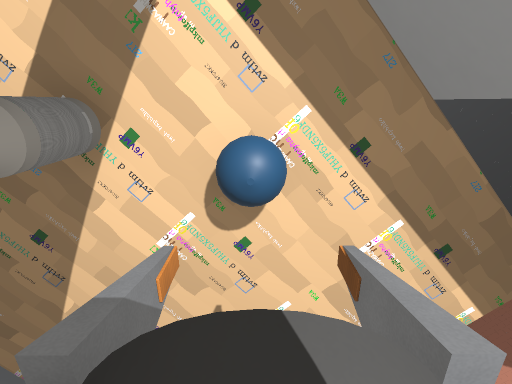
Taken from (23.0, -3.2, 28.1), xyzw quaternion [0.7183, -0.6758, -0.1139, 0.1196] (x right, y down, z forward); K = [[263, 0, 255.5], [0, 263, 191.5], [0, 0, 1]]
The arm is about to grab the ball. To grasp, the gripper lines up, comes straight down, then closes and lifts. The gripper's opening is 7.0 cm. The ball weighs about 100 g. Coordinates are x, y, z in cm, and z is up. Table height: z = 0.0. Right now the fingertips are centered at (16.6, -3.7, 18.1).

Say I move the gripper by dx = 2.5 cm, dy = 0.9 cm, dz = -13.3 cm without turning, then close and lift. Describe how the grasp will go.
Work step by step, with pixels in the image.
Open fingertips: (209, 147) and (288, 147)
Their height above the table: 4.8 cm
Way in: clear.
The fingers overlap it by 1.4 cm from their tips.
They meet a corner or a slope.
That's too steep for friction to hold.
Answer: It slips out as the fingers close.
